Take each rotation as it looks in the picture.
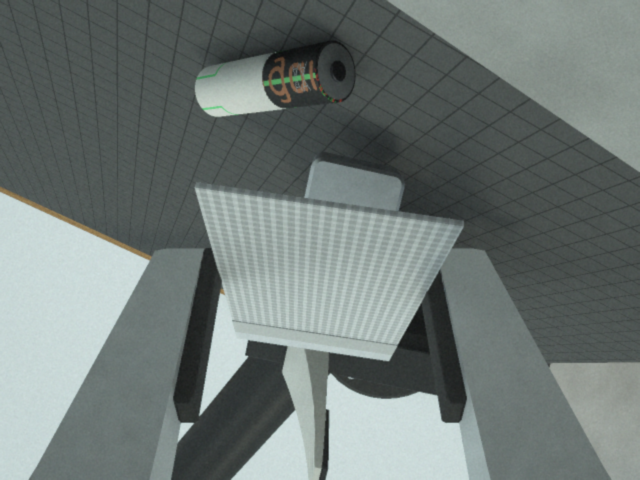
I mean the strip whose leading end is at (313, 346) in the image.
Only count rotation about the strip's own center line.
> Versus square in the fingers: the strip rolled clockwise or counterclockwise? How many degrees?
Clockwise, 8°
